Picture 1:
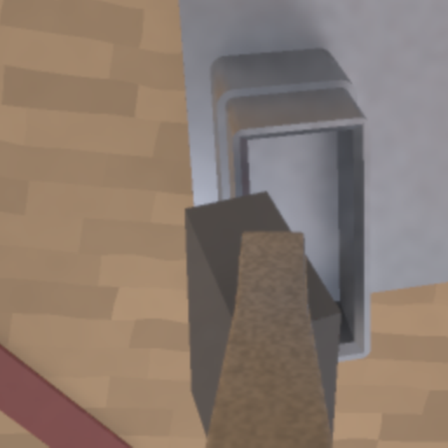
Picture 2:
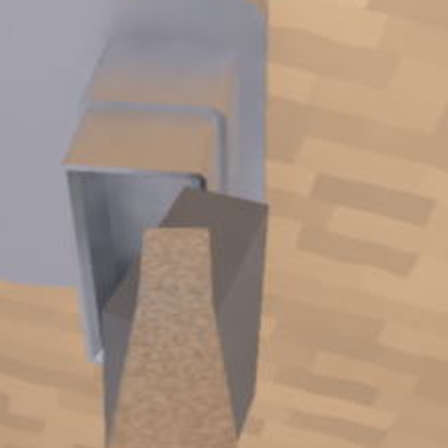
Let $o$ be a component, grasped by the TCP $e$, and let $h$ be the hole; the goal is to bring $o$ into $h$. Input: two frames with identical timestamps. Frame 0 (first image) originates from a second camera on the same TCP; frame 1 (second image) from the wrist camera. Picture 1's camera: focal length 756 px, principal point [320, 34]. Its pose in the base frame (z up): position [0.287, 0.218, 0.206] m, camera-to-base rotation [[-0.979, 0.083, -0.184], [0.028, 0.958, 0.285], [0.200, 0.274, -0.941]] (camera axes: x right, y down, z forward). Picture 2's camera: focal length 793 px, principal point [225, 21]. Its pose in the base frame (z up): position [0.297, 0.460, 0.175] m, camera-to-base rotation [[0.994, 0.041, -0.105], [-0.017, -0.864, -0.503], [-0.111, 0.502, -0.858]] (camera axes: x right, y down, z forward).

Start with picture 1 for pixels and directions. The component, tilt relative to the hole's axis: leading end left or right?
left

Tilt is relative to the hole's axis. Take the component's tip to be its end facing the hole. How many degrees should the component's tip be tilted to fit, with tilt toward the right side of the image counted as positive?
10°

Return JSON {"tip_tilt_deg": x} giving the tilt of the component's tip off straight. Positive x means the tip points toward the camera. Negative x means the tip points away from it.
{"tip_tilt_deg": 10}

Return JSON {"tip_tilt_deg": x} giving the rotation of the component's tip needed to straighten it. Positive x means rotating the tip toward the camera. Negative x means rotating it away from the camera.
{"tip_tilt_deg": -10}

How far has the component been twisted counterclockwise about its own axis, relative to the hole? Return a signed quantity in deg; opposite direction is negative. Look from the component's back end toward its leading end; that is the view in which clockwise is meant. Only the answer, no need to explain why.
-1

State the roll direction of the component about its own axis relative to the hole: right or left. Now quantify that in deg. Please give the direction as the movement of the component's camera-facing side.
1 degree right

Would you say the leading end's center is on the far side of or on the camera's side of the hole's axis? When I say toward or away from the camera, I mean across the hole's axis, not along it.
far side

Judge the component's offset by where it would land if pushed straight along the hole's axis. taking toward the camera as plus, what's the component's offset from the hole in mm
-1 mm
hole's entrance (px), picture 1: [305, 251]
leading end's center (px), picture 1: [227, 294]
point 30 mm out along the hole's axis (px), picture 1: [333, 333]
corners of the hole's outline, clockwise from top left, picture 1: [248, 143], [355, 132], [356, 347], [259, 362]
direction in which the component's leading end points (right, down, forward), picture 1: [-0.40, -0.38, 0.84]
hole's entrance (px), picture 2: [141, 278]
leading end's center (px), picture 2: [221, 294]
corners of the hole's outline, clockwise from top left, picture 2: [76, 177], [190, 185], [197, 365], [100, 355]
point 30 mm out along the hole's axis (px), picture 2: [110, 397]
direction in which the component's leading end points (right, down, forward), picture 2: [0.31, -0.36, 0.88]
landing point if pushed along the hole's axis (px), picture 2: [225, 271]
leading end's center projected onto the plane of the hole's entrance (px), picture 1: [225, 278]
